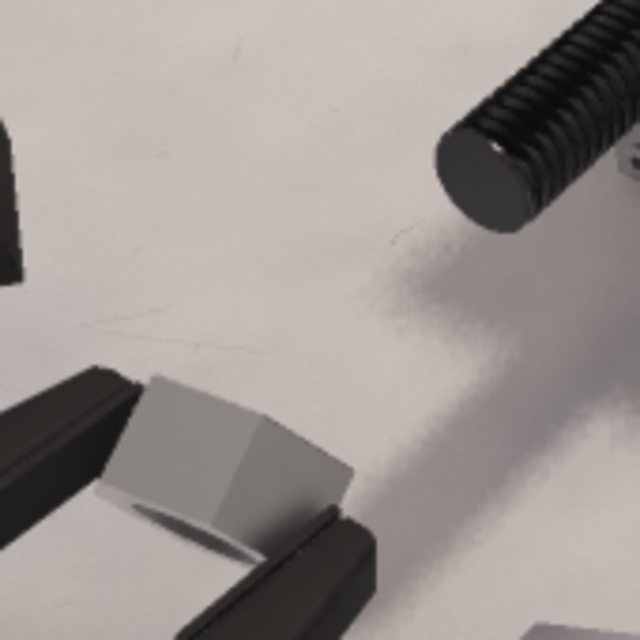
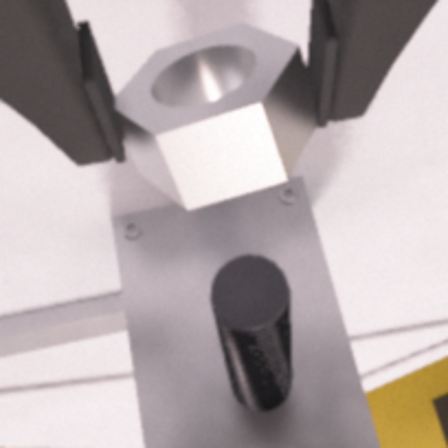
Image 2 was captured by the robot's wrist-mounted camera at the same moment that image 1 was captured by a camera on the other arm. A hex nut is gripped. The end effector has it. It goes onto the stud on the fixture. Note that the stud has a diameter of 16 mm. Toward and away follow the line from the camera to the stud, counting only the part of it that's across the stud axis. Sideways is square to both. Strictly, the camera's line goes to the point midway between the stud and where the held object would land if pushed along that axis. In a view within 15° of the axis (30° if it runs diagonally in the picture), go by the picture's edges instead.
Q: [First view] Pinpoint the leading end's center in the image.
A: (247, 428)
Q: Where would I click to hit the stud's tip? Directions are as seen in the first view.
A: (479, 185)
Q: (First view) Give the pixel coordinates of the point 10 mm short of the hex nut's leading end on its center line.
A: (210, 506)
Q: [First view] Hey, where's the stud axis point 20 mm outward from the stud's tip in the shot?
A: (377, 275)
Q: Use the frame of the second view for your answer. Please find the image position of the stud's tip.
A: (249, 290)
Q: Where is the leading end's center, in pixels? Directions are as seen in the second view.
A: (230, 147)
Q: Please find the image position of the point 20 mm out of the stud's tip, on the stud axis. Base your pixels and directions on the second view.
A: (243, 248)
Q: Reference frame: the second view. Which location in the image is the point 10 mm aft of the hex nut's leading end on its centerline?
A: (210, 94)
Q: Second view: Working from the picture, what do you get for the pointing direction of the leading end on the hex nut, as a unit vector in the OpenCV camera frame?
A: [0.28, 0.81, 0.51]
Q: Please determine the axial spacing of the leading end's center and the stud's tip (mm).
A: 44 mm
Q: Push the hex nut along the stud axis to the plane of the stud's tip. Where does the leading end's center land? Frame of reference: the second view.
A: (245, 260)
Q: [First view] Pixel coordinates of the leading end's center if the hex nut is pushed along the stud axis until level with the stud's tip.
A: (478, 220)
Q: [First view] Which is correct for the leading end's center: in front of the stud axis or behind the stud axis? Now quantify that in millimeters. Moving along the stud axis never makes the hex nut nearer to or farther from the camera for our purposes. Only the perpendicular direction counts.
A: Behind, 5 mm
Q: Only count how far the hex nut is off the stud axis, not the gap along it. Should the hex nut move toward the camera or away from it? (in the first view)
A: toward
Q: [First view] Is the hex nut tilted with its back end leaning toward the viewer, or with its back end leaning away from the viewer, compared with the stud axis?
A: Away
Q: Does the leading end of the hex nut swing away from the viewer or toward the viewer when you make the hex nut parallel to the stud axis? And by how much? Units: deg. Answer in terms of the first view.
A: Away, 17°
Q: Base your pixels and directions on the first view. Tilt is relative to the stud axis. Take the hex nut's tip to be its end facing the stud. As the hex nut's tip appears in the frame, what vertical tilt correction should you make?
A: Tip tilted down
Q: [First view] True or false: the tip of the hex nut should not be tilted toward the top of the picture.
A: True
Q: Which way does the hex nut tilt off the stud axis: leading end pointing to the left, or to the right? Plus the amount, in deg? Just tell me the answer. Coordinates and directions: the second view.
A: Right, 11°
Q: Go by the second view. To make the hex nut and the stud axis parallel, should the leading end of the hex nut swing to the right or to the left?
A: Left
